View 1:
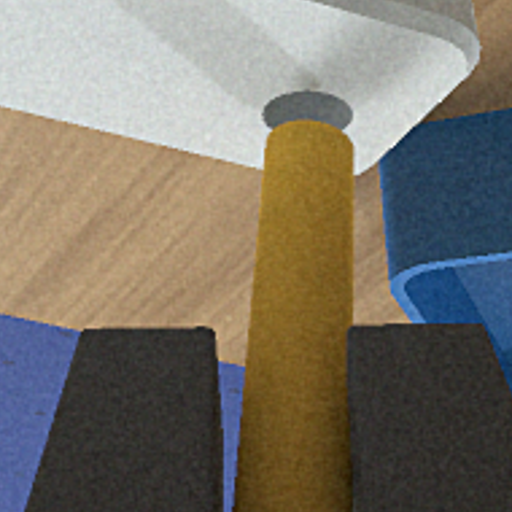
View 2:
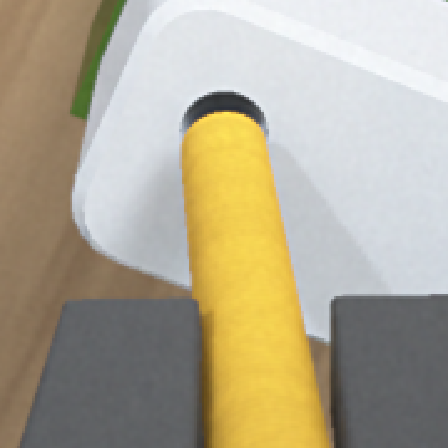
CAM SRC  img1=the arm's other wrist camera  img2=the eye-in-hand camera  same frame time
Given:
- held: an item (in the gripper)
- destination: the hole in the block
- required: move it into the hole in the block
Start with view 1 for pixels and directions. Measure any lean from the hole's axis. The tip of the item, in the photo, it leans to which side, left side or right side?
right
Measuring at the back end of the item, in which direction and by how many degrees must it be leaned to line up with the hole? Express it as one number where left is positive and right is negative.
-4°
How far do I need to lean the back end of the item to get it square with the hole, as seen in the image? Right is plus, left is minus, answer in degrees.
4°
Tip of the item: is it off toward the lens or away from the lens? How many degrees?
Away from the lens, 7°
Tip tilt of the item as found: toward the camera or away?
As found, the tip is tilted 7° away from the camera.
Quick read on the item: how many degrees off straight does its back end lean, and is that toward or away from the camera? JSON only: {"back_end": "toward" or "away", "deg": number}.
{"back_end": "toward", "deg": 7}
